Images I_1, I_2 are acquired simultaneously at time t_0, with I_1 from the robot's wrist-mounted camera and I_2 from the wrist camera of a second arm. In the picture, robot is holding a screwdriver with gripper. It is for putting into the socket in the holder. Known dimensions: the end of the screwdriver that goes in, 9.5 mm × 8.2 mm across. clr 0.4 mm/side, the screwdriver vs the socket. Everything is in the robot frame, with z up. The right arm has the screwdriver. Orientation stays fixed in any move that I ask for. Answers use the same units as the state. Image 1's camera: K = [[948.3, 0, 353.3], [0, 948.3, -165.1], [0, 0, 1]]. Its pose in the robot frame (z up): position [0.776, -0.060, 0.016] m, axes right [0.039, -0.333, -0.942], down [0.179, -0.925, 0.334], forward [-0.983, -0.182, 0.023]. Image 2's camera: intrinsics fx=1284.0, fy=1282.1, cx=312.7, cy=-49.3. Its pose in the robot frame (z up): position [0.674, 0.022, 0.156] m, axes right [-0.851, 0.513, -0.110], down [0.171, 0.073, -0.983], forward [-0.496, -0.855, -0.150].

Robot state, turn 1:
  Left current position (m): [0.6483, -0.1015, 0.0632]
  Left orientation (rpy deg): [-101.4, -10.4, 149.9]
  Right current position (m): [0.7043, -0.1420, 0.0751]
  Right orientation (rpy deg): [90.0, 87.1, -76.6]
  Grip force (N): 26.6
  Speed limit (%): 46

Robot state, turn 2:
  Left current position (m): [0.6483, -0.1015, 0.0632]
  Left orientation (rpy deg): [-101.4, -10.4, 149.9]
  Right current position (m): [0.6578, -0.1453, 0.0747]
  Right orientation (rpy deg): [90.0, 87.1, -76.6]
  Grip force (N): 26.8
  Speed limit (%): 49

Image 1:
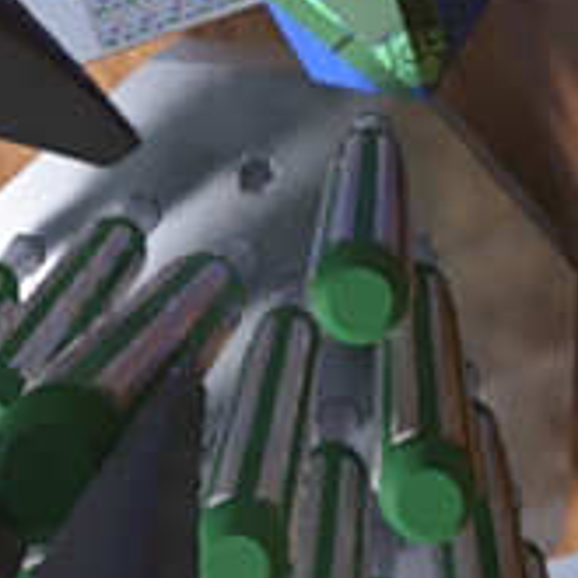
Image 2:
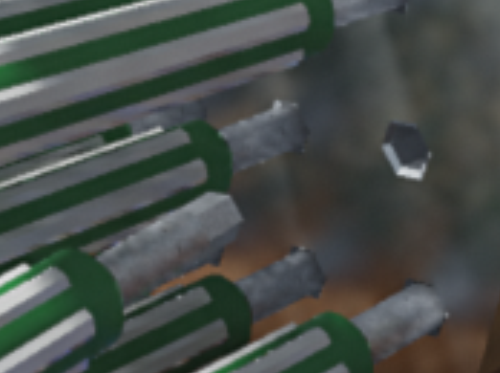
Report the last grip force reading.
26.8 N
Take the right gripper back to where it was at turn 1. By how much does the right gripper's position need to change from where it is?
[0.0465, 0.0033, 0.0004]
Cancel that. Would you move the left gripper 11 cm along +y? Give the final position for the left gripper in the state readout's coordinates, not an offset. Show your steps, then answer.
Now at [0.6483, -0.1015, 0.0632]
Move by [0.0000, 0.1100, 0.0000]
x: 0.6483 + 0.0000 = 0.6483
y: -0.1015 + 0.1100 = 0.0085
z: 0.0632 + 0.0000 = 0.0632
Answer: [0.6483, 0.0085, 0.0632]
